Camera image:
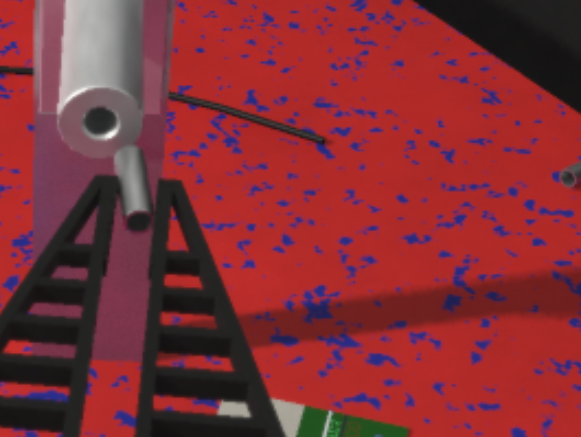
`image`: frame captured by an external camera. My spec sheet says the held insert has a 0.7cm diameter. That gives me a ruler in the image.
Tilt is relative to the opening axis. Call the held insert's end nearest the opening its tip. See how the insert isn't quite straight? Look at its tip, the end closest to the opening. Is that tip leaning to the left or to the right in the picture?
Left

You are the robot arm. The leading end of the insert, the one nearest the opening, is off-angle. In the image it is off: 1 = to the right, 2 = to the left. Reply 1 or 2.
2

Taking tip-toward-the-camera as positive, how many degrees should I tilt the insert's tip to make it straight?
-2.7 degrees

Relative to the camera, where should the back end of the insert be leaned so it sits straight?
Toward the camera

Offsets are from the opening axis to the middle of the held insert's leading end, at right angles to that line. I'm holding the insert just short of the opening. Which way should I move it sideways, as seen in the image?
Left.

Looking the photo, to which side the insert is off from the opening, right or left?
Right

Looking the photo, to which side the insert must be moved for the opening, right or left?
Left

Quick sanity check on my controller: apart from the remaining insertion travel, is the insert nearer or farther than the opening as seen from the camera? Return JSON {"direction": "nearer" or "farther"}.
{"direction": "farther"}

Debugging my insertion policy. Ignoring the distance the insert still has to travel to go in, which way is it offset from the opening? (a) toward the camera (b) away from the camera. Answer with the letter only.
b

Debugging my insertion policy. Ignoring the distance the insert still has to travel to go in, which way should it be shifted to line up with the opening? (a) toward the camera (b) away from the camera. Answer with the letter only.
a
